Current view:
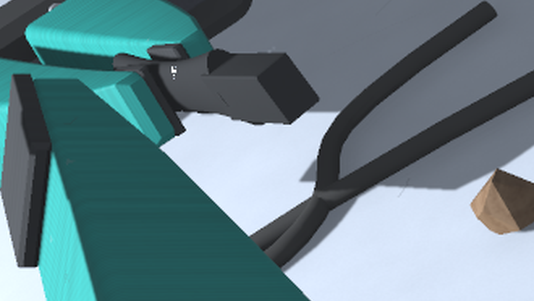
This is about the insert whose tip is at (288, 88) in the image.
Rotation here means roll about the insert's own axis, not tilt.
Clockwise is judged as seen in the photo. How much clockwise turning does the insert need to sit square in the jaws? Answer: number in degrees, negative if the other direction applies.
6
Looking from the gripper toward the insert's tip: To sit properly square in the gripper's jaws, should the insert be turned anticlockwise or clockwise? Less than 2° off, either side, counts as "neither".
Anticlockwise
